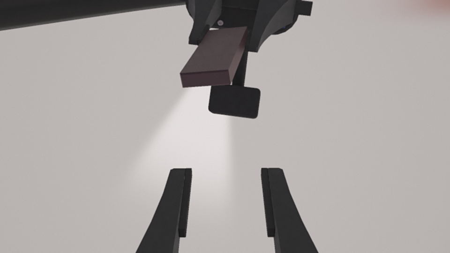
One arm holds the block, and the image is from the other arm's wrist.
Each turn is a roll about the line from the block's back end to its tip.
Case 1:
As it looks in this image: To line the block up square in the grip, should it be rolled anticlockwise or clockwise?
clockwise

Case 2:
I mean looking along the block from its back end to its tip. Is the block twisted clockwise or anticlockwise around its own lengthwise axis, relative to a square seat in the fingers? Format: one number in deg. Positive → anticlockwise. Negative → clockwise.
-13

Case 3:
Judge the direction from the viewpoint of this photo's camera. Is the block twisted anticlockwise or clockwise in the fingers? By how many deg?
13° anticlockwise

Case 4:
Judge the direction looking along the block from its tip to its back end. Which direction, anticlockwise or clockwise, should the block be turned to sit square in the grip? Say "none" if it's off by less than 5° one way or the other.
clockwise
